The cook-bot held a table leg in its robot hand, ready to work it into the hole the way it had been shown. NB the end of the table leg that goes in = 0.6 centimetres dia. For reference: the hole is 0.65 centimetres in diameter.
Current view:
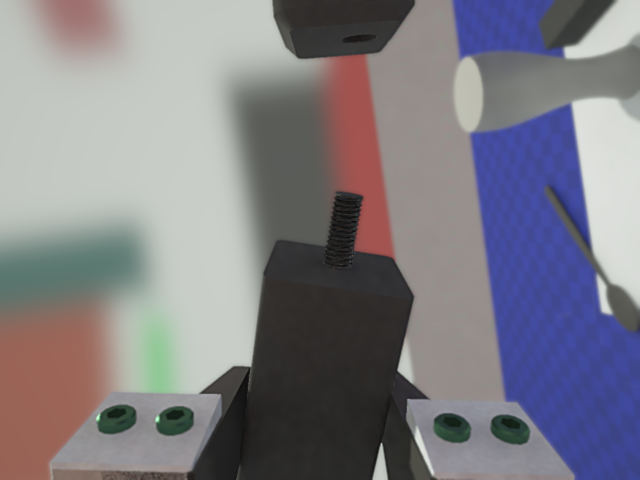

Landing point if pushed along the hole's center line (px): (339, 36)
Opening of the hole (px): (359, 39)
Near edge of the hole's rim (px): (359, 35)
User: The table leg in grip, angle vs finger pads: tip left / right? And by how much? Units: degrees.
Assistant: Right, 7.4°
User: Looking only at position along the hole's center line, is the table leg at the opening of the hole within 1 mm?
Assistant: No
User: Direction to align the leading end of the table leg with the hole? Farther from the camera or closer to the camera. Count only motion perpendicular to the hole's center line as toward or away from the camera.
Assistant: Farther
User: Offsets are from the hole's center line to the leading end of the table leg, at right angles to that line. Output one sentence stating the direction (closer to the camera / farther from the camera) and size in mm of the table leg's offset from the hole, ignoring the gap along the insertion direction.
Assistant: The table leg is 4 mm closer to the camera.
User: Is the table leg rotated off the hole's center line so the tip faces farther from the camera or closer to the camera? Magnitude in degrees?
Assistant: Closer, 0.4°
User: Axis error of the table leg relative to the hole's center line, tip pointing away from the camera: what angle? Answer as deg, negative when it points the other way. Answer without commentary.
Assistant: -0.4
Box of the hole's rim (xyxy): [341, 34, 377, 43]
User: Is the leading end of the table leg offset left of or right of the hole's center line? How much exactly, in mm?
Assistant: Left, 3 mm
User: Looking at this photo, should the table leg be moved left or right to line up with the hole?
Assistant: It should be moved right.
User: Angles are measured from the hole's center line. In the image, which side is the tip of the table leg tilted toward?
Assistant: Right
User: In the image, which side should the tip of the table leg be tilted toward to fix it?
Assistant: Left
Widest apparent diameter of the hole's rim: 36 px
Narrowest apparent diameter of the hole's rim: 8 px
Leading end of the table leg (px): (349, 193)
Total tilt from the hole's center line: 13.4°
